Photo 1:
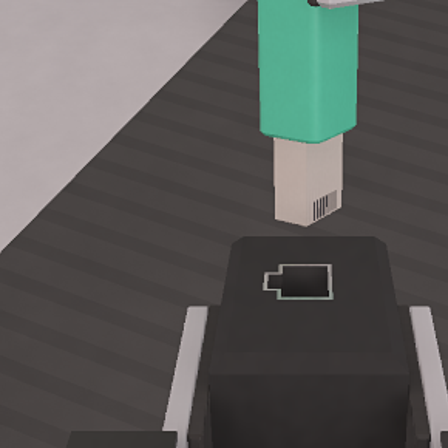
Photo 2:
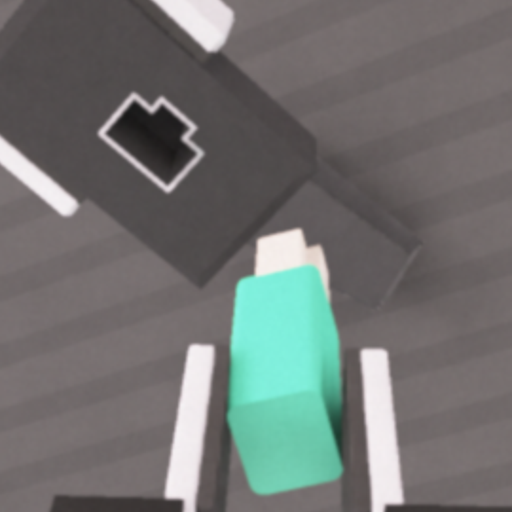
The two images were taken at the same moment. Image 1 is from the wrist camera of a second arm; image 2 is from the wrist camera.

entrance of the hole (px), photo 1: (305, 281)
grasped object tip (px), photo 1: (308, 214)
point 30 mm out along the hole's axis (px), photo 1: (304, 85)
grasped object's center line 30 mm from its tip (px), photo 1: (308, 40)
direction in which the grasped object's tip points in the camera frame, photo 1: [0.00, 0.88, 0.48]
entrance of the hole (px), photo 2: (151, 143)
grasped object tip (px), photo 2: (289, 267)
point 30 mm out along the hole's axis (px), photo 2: (127, 225)
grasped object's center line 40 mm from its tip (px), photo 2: (286, 402)
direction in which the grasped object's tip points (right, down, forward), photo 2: [0.01, -0.54, 0.84]
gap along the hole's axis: 1 mm
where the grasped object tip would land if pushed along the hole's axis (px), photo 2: (289, 265)
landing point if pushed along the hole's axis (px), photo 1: (308, 218)

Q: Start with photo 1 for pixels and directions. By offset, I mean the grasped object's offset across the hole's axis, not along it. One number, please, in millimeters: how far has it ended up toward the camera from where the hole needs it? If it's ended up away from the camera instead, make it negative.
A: -28 mm

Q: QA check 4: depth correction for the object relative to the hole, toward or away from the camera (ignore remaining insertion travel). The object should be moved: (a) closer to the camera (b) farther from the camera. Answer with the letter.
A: a

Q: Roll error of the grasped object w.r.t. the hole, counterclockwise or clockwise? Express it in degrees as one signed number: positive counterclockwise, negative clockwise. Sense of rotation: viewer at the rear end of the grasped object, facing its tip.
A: -33

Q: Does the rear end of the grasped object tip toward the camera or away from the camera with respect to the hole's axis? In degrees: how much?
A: 0°

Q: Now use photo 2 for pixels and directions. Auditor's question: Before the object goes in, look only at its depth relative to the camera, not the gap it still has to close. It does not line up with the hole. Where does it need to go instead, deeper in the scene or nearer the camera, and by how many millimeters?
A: Nearer the camera, 16 mm

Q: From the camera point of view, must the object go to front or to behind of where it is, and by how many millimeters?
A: To front, 16 mm

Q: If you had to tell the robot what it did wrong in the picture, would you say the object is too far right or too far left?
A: I'd say it's too far right.

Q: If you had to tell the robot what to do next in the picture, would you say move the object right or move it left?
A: I'd say move it left.
